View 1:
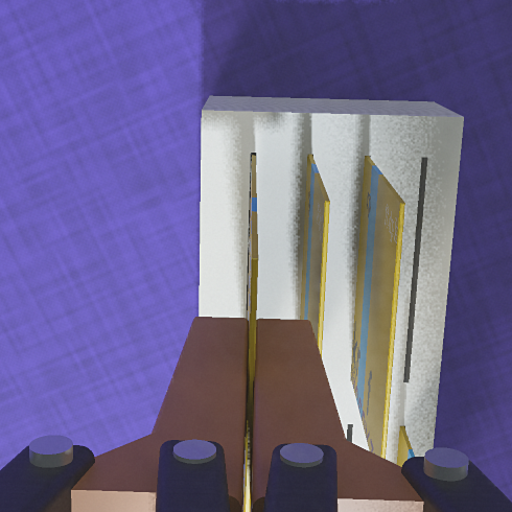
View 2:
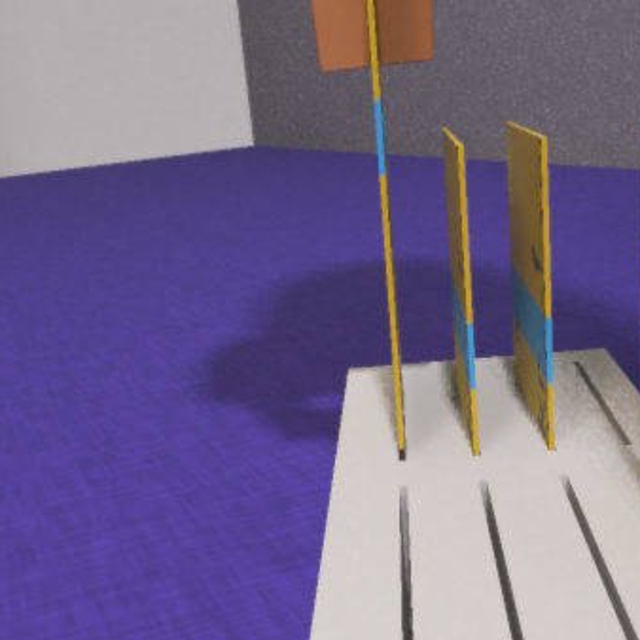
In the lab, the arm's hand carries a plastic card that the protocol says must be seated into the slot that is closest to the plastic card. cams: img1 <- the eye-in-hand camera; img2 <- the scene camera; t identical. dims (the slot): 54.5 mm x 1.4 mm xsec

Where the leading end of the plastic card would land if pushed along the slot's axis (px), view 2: (401,412)
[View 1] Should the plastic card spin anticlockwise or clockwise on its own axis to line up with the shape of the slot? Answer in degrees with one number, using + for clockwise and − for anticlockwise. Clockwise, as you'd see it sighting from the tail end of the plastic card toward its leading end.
0
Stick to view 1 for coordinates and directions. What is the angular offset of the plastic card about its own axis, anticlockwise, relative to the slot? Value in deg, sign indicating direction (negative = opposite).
0
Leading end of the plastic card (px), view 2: (400,402)
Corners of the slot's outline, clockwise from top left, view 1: (250,156), (256,157), (250,374), (244,374)
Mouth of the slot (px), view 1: (250,269)
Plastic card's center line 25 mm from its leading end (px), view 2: (391,276)
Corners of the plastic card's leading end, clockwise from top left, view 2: (397,367), (401,366), (404,446), (399,447)
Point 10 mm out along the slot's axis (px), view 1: (249,281)
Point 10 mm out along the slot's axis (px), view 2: (397,364)
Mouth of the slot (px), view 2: (401,413)
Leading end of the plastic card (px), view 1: (250,271)
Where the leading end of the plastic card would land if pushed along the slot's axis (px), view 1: (250,269)
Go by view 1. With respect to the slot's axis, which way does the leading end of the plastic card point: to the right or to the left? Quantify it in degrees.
0°
